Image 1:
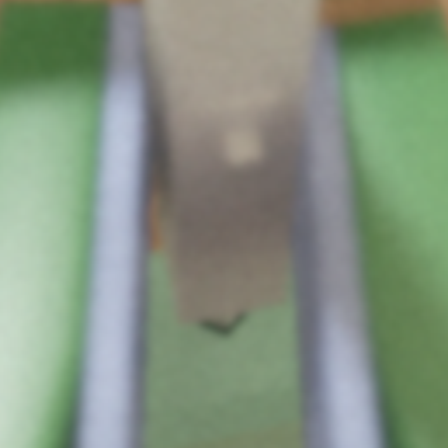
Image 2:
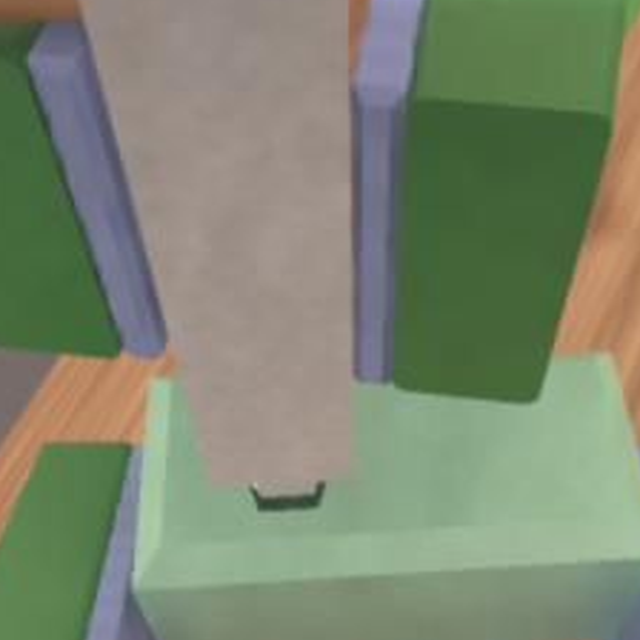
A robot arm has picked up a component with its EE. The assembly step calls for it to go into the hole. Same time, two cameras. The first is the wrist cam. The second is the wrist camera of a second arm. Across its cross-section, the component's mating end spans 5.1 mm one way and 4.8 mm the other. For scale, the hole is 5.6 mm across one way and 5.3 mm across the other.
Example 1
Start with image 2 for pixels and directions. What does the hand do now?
It's lined up and straight, so guide it straight in.
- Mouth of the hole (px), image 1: (218, 300)
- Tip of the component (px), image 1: (218, 294)
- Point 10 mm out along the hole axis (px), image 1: (219, 231)
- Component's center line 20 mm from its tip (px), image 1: (221, 139)
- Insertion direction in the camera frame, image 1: [-0.02, 0.70, 0.71]
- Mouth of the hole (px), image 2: (287, 474)
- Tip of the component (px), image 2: (286, 464)
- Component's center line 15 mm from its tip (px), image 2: (266, 299)
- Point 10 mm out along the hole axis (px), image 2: (275, 377)
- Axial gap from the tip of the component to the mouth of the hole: 1 mm
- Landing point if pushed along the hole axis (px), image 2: (287, 473)
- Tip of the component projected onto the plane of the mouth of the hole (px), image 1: (218, 301)
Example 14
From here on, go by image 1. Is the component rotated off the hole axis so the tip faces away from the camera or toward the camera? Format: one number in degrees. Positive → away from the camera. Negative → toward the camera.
0
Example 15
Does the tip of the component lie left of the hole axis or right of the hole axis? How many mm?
0 mm
